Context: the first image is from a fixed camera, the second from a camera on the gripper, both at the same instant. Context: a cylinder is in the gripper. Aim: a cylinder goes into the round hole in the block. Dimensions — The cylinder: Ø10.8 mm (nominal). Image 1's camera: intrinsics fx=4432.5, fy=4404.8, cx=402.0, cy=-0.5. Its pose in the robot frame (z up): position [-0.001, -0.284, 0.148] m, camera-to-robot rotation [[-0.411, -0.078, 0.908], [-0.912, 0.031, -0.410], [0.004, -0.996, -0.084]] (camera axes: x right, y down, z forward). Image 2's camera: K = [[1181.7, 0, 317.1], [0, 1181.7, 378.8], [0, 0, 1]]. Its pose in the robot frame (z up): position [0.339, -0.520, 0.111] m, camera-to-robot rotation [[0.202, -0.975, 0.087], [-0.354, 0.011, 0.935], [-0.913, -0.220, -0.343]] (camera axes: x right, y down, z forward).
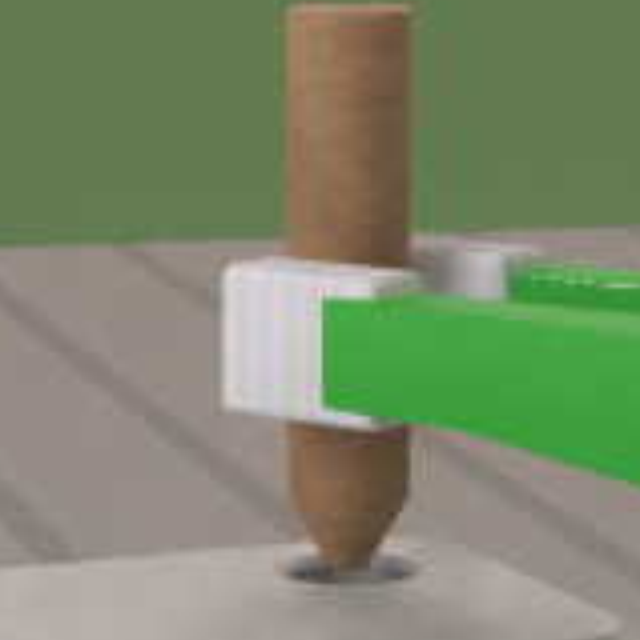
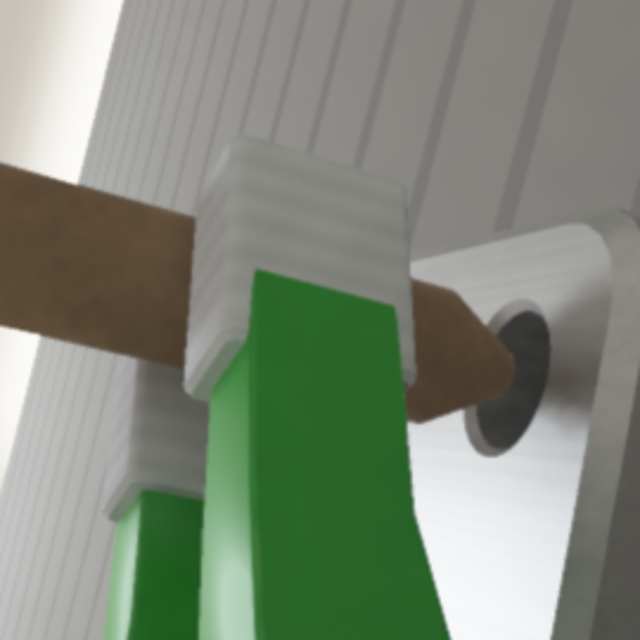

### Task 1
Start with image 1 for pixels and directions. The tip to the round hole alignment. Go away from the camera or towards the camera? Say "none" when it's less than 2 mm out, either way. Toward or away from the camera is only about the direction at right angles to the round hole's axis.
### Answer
none
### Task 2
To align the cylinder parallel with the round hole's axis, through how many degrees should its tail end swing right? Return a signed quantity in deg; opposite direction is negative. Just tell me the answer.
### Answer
0
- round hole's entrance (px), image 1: [348, 568]
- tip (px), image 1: [348, 566]
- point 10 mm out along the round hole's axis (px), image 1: [348, 456]
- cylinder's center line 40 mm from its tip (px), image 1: [349, 116]
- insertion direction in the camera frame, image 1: [0.00, 1.00, 0.08]
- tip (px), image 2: [503, 374]
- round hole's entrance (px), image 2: [504, 377]
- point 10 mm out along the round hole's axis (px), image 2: [392, 348]
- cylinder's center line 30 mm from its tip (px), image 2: [139, 281]
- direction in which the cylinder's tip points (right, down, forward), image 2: [0.91, 0.22, 0.34]
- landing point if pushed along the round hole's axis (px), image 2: [504, 375]
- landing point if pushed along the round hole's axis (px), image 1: [348, 568]
